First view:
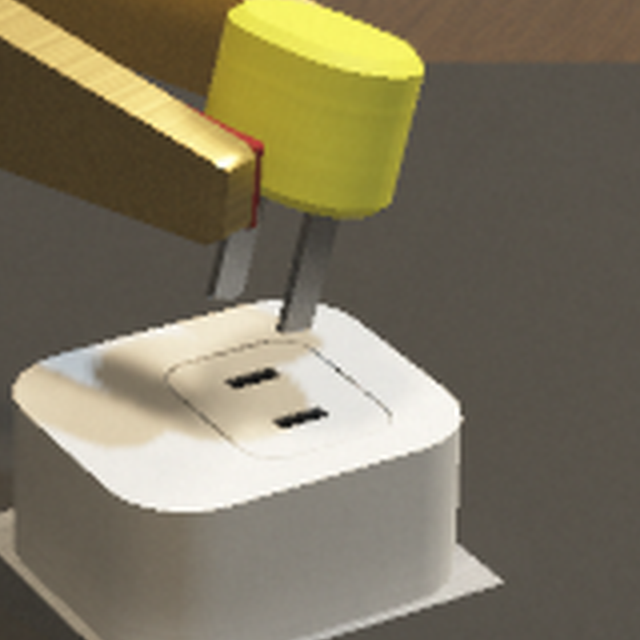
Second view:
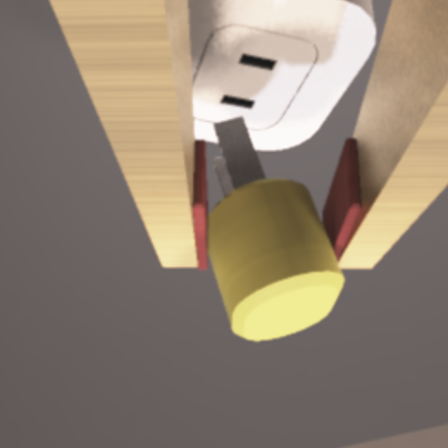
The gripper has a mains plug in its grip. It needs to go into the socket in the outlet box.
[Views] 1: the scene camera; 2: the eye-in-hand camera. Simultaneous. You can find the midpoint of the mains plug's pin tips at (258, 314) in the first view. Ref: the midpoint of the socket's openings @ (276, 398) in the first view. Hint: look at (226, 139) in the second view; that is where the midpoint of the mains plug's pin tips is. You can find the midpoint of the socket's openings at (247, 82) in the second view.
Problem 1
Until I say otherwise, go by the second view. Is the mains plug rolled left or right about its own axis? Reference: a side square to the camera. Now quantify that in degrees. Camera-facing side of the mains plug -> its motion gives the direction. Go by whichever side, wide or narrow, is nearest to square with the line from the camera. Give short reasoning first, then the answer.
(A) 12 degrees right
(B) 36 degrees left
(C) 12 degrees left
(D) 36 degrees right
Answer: Across its tip, its midline runs from (212, 142) to (241, 135)
Square to the camera, that would run from (213, 144) to (240, 133)
So it's rolled about 12° right
Answer: A
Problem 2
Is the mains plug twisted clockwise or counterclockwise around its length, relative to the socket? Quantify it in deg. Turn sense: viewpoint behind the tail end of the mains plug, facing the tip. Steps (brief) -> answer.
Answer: Across its tip, its midline runs from (212, 142) to (241, 135)
Matched to the socket, that would run from (213, 139) to (240, 138)
So it's rolled about 18° counterclockwise
Answer: Counterclockwise, 18 degrees
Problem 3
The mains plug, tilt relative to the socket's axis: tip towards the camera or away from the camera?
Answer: Towards
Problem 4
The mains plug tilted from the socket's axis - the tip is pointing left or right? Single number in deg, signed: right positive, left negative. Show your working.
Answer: Tip at (226, 139)
30 mm back along its center line: (270, 262)
If it were straight, that would be at (229, 265)
The difference has a component of 40.9 px right
At about 5.17 px/mm, that's 40.9 / 5.17 = 7.9 mm
Its tail end leans asin(7.9 / 30) = 15° that way, so its tip points left
Answer: -15
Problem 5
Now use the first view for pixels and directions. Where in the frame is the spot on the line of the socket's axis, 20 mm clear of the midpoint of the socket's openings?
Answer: (280, 269)
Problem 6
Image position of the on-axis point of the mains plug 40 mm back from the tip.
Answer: (326, 38)
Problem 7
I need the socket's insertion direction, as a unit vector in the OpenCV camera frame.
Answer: [-0.03, 0.94, 0.34]
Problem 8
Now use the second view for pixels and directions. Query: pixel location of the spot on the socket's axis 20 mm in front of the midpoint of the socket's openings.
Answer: (250, 157)
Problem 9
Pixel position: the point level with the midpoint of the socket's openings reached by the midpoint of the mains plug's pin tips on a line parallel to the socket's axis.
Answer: (225, 84)
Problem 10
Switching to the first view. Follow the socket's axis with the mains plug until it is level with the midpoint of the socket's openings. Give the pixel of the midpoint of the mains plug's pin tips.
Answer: (255, 411)
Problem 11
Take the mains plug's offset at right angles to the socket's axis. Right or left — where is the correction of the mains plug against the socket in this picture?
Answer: Right
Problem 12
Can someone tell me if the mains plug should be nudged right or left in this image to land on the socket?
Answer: It should be nudged right.
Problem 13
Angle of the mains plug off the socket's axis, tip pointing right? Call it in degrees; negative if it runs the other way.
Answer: -12
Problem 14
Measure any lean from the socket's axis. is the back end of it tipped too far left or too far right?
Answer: right
